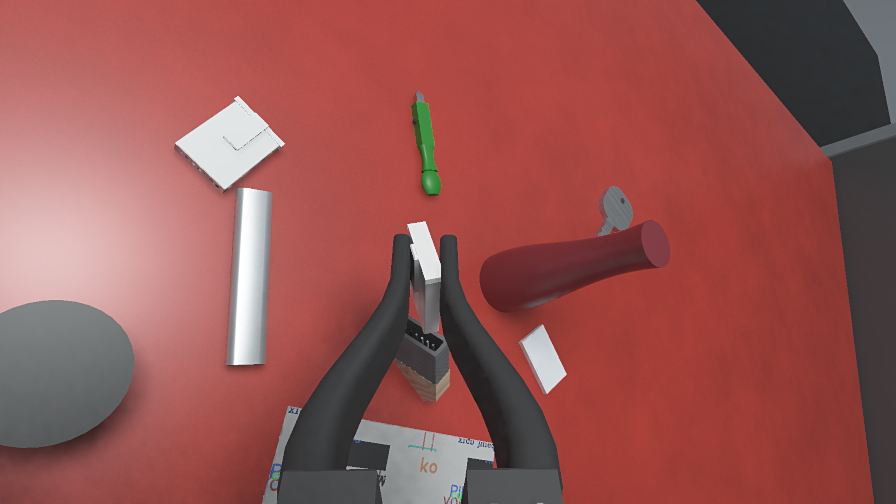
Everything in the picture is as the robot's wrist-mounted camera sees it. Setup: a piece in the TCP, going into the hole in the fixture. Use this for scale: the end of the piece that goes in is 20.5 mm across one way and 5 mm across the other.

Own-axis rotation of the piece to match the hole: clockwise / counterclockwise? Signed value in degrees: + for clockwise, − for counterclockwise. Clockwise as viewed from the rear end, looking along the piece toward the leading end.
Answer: -37.1
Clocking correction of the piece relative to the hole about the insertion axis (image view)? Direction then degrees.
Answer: CCW 37.1 deg
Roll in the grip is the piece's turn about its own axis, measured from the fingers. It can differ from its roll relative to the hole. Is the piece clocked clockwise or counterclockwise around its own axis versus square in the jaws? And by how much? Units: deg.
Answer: 14.6° counterclockwise
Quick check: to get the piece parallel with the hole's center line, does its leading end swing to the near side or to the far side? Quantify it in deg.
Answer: 4.6° to the near side
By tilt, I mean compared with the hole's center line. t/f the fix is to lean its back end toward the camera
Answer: false
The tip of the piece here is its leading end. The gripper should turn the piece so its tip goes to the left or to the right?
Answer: So the tip goes to the right.
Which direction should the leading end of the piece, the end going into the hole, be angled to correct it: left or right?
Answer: right
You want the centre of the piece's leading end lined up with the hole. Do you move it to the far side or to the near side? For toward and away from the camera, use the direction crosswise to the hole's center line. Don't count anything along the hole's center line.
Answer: Far side
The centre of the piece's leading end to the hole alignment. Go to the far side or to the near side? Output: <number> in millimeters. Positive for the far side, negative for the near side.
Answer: 2.5
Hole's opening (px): (416, 331)
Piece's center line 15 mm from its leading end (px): (424, 278)
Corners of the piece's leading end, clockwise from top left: (409, 284), (423, 282), (439, 331), (423, 334)
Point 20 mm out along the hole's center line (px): (414, 294)
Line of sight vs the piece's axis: 35.7°
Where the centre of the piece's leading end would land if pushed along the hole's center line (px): (424, 337)
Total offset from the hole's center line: 3.9 mm
